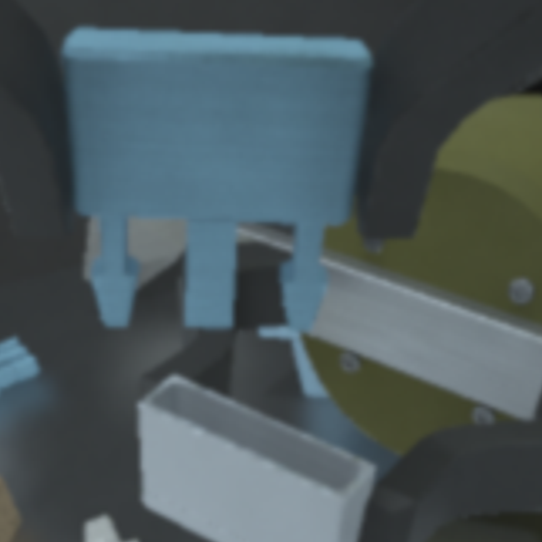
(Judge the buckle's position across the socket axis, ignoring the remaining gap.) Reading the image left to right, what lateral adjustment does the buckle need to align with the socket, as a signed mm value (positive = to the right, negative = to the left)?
+7.8 mm

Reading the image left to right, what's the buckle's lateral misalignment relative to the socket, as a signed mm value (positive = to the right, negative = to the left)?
-7.8 mm

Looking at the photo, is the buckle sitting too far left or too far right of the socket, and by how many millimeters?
Too far left, 7.8 mm

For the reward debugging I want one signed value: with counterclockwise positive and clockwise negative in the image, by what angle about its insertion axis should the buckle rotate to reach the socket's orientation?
-35°

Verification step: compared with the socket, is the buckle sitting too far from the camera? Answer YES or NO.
YES

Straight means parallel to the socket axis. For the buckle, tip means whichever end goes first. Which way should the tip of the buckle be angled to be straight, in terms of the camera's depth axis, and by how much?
Away from the camera, 2°
